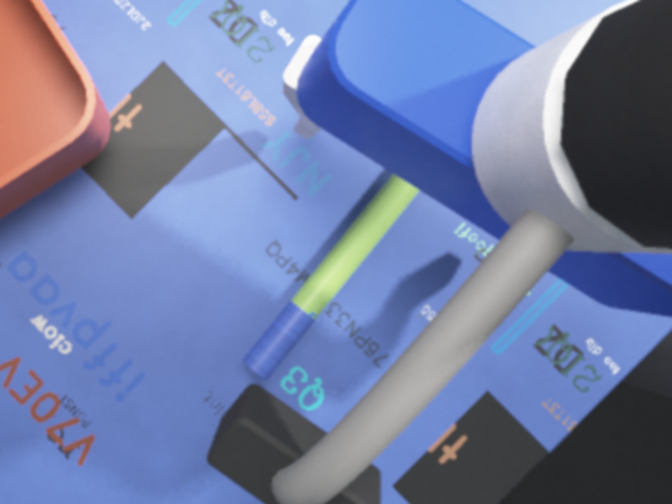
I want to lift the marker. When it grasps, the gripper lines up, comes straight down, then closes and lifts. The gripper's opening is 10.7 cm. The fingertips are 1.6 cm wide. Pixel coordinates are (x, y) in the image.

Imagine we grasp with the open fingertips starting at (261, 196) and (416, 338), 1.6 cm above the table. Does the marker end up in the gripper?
No.
